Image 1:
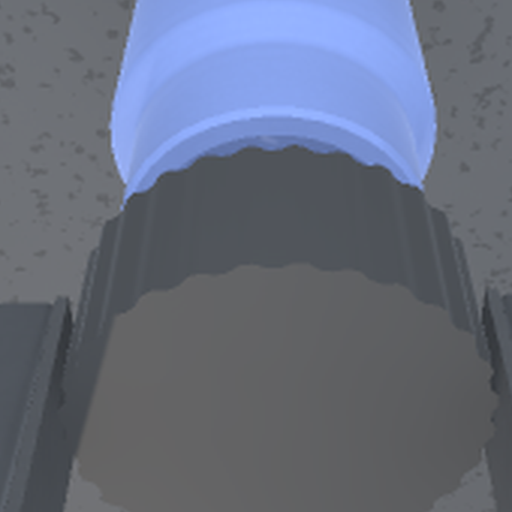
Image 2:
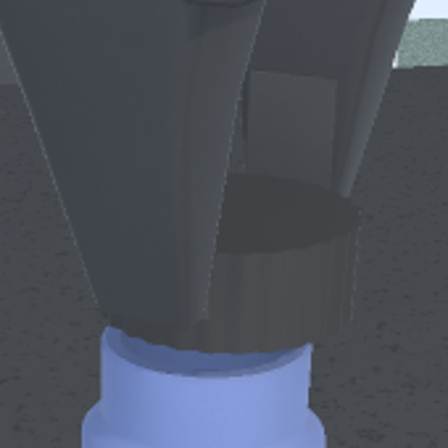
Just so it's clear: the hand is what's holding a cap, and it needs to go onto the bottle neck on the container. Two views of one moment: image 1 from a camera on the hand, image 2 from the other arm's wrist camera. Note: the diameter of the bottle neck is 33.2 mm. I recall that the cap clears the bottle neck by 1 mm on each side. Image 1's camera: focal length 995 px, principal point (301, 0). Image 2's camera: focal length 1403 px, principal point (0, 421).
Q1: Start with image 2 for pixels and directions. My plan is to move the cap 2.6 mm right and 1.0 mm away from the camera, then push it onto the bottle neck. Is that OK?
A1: Not yet. That move goes the wrong way. Move the cap 2.6 mm left and 1.0 mm away from the camera. Then guide it straight on.

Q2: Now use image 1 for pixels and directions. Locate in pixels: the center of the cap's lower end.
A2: (278, 296)

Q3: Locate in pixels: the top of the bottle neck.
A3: (274, 235)

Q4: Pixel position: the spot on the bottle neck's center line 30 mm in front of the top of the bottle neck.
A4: (276, 495)

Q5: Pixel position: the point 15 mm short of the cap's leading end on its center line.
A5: (279, 422)

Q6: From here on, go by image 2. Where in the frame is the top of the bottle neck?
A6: (205, 336)

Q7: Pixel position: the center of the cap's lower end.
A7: (223, 304)

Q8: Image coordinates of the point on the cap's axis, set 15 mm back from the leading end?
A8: (228, 211)

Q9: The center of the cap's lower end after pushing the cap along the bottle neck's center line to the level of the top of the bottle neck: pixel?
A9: (222, 339)

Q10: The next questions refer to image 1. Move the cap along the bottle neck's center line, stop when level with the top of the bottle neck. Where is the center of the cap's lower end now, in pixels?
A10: (277, 254)
